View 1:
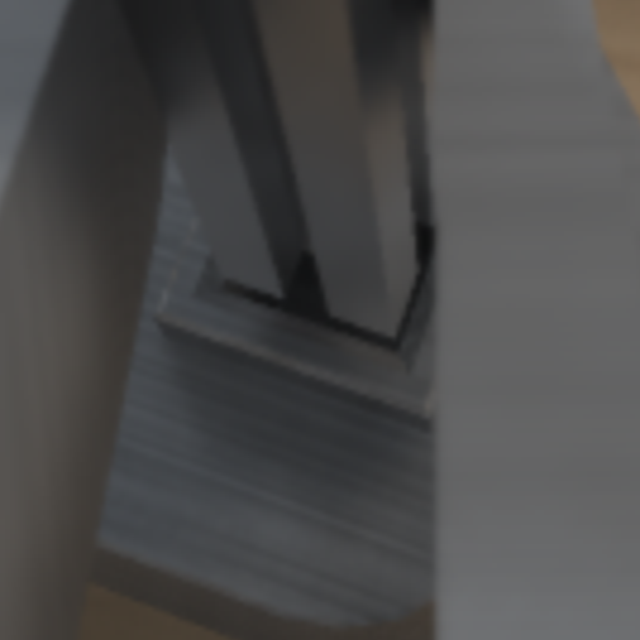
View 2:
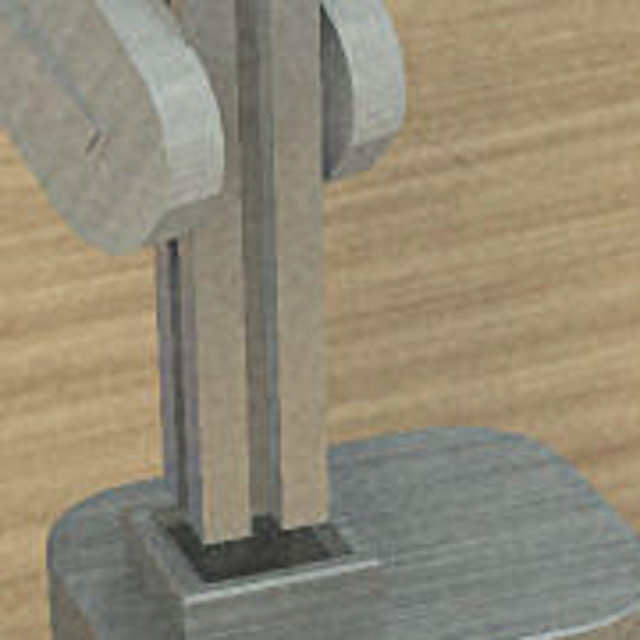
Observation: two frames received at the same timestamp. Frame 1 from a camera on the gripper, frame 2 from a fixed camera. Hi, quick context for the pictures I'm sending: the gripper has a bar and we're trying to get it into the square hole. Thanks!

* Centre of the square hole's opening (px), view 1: (340, 226)
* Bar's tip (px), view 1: (339, 219)
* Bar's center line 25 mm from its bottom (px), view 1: (306, 53)
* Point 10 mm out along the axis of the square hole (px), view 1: (329, 169)
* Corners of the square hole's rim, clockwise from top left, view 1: (287, 110), (460, 169), (397, 348), (218, 284)
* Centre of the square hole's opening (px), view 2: (249, 531)
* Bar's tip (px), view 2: (245, 503)
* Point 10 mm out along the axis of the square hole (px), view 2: (245, 416)
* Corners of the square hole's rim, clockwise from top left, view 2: (164, 513), (290, 489), (336, 550), (206, 575)
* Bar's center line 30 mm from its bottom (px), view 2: (234, 143)
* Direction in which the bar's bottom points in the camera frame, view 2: [0.03, 0.90, 0.43]
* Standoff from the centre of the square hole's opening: 0.2 cm
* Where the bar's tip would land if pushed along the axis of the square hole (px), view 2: (246, 530)
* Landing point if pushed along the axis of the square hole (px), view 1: (341, 232)

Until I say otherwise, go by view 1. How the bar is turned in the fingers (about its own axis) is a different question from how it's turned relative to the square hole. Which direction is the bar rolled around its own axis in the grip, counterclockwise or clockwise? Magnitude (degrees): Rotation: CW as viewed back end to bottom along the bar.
Clockwise, 20°

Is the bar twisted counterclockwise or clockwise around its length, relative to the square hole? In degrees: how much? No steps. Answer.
0°

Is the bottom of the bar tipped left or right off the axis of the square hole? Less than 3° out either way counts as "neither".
neither
